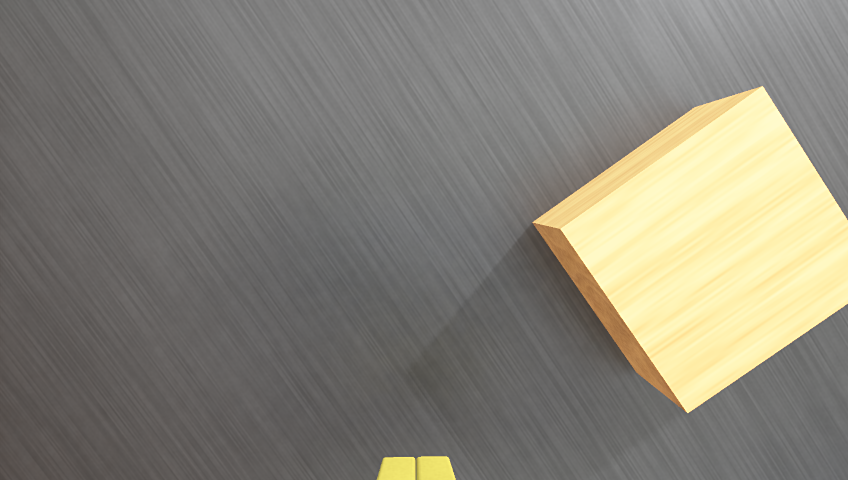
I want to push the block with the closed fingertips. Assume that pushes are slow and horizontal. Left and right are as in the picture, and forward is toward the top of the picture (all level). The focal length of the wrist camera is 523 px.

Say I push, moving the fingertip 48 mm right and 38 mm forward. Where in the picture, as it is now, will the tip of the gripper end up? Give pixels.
(645, 292)

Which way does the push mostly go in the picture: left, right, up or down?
right

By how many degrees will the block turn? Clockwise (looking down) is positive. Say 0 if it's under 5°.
0
